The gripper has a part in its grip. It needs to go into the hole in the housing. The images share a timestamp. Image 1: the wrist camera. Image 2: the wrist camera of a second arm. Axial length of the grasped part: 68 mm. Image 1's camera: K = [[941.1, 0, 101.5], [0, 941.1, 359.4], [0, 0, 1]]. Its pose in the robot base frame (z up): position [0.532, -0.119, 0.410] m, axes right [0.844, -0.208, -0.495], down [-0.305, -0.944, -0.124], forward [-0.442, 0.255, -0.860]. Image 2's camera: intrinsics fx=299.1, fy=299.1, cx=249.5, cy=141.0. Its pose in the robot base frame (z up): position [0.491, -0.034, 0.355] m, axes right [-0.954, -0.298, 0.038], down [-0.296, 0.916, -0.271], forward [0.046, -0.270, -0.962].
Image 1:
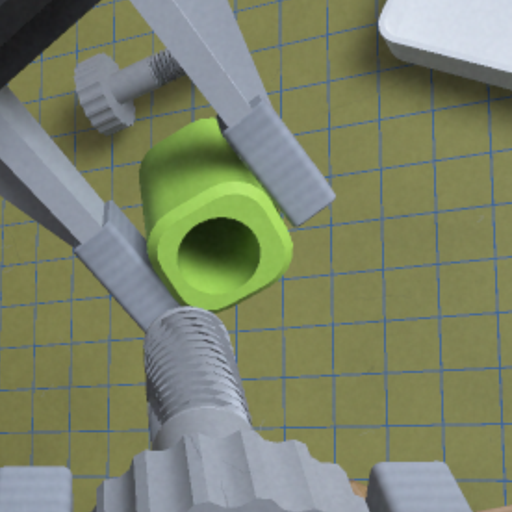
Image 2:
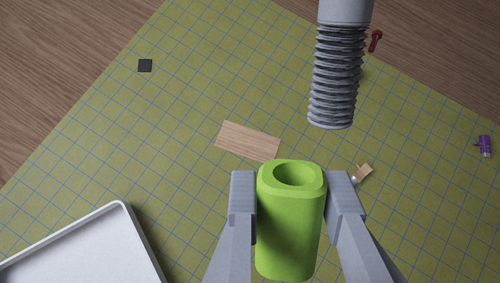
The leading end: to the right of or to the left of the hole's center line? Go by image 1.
left

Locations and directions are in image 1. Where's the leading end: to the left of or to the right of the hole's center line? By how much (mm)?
9.5 mm left

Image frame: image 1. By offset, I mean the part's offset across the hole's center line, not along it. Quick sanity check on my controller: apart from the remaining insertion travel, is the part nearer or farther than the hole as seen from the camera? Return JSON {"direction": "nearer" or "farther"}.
{"direction": "farther"}

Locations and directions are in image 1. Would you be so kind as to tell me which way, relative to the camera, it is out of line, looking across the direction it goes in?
Away from the camera
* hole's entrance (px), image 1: [218, 256]
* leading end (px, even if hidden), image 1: [185, 343]
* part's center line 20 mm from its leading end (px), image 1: [196, 404]
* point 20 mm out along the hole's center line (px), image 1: [231, 302]
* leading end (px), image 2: [329, 121]
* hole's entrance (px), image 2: [293, 173]
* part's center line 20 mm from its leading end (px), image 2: [337, 63]
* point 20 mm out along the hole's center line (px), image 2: [298, 125]
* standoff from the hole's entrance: 21.4 mm
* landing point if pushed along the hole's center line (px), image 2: [322, 172]
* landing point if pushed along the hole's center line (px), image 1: [176, 291]
